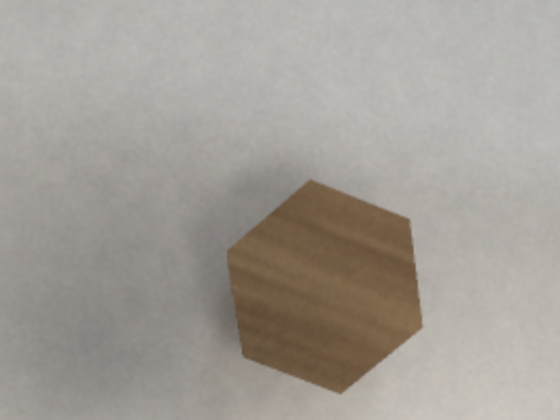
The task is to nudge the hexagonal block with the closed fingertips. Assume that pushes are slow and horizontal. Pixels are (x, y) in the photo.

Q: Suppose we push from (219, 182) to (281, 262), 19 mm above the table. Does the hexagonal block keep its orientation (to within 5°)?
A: Yes
